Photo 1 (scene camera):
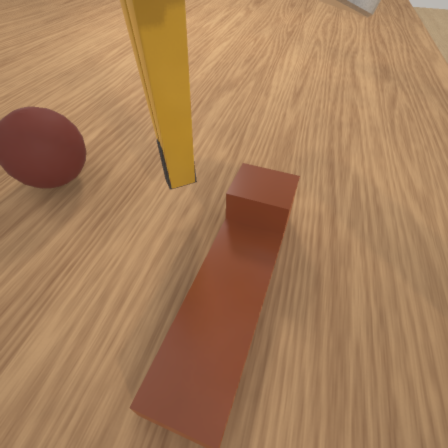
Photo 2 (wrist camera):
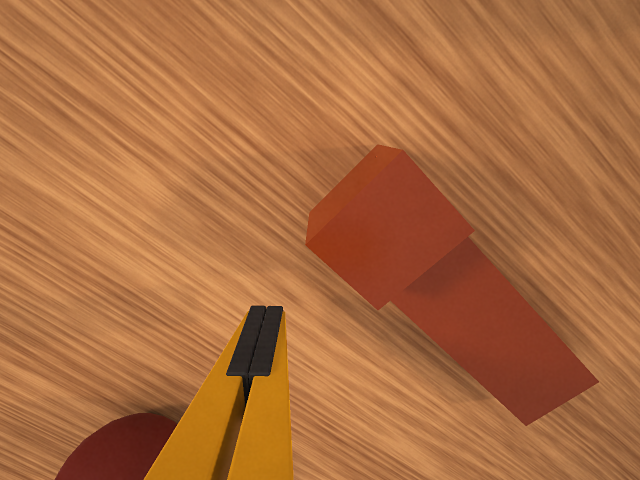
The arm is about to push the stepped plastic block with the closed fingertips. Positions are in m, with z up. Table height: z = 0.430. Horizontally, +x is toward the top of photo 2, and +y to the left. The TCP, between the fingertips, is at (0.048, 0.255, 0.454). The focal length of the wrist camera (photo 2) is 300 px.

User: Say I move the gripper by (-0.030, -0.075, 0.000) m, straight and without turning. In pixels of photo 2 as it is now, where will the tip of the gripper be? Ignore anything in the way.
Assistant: (448, 385)

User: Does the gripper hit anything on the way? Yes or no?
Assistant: No
